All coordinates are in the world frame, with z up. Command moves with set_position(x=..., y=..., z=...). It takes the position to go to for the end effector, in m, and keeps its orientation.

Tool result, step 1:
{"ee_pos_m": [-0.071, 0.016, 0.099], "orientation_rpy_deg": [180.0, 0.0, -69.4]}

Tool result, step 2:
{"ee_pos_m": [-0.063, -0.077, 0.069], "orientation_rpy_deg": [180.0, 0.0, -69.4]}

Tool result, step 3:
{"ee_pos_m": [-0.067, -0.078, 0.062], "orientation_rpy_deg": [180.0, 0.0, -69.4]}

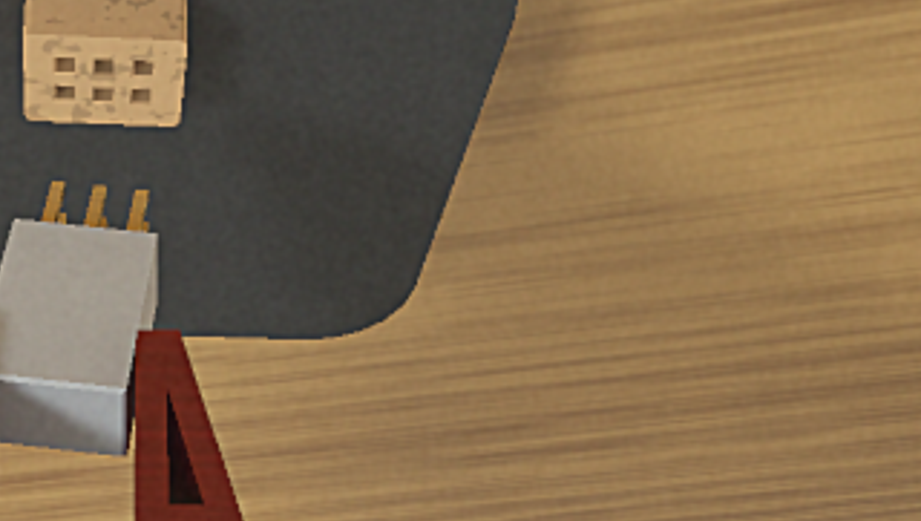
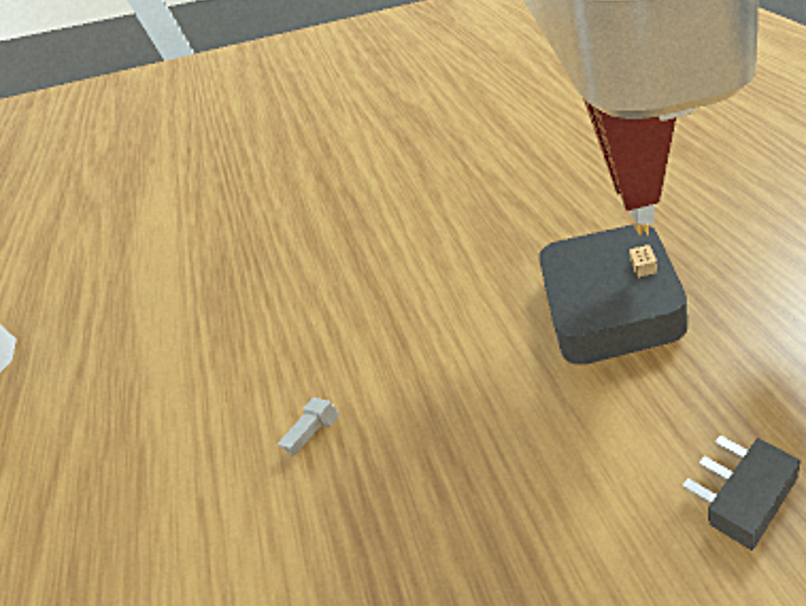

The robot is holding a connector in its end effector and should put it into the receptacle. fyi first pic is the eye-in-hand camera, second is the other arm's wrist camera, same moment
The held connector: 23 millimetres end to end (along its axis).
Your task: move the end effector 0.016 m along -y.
set_position(x=-0.067, y=-0.094, z=0.062)
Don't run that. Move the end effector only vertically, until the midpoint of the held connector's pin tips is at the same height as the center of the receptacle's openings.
set_position(x=-0.067, y=-0.078, z=0.047)
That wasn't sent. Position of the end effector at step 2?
[-0.063, -0.077, 0.069]
